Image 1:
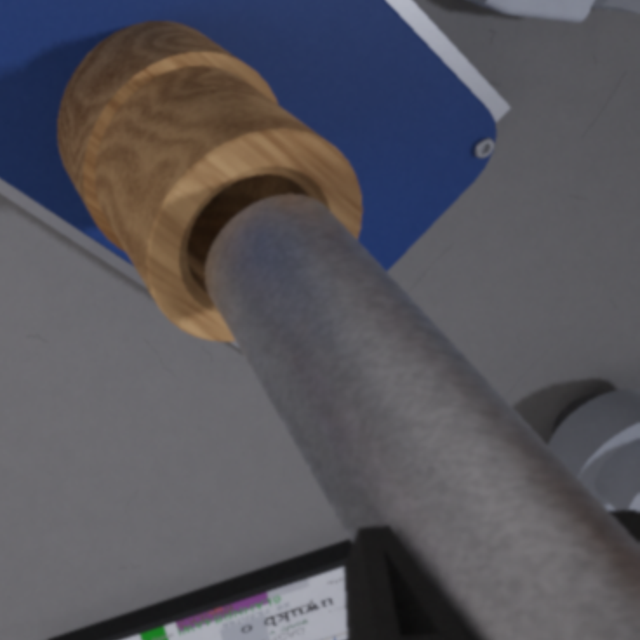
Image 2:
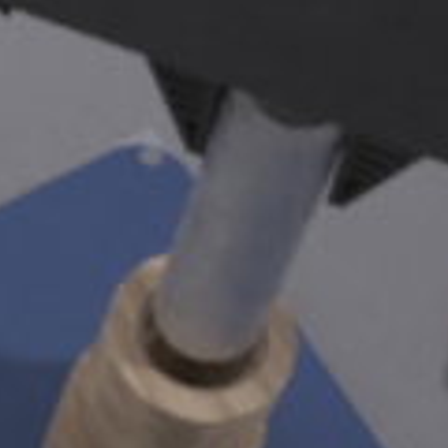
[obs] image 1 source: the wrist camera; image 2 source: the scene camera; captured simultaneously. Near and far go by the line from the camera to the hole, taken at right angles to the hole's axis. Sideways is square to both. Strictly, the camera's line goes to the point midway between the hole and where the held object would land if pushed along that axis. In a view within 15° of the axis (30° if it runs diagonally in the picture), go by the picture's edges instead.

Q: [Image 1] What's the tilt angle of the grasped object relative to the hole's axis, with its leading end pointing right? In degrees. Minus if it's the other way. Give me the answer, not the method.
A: +3
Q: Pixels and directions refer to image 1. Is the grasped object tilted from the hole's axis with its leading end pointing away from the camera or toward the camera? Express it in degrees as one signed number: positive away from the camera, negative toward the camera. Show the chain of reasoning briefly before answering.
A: If it were straight, the grasped object would be seen about 34° from end-on
It's seen about 35° from end-on
Its back end leans 35 - 34 = 1° away from the camera, so its leading end points toward the camera
=> -1
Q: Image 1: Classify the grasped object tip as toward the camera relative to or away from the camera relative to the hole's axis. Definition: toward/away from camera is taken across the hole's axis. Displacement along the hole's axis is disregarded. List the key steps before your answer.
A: Image 1: leading end at [267, 254], hole at [255, 245]
Image 2: leading end at [207, 313], hole at [202, 333]
Let g be the gap along the axis, d the offset away from image 1's camera, and s the offset to the right in image 1
s ≈ 0.4 mm
In image 1 it looks 2.0 mm out along the axis: 0.55 g + 0.83 d = 2.0
In image 2 it looks 3.4 mm out along the axis: 0.46 g - 0.61 d + 0.65 s = 3.4
Solving: g = 5.3 mm, d = -1.1 mm
=> Toward
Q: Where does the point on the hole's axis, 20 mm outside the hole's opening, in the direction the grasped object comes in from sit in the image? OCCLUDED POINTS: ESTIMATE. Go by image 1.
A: [313, 311]
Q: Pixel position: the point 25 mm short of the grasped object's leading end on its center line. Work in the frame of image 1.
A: [340, 355]
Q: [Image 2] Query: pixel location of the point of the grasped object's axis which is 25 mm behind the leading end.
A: [232, 251]
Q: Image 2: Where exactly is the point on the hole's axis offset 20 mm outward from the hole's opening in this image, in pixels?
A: [226, 282]
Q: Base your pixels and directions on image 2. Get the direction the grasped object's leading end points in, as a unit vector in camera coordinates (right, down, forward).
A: [0.03, 0.36, 0.93]
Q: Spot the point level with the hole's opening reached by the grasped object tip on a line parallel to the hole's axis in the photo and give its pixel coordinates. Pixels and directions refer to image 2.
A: [201, 327]
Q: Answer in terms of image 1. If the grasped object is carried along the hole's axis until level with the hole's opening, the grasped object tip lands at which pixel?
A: [253, 238]
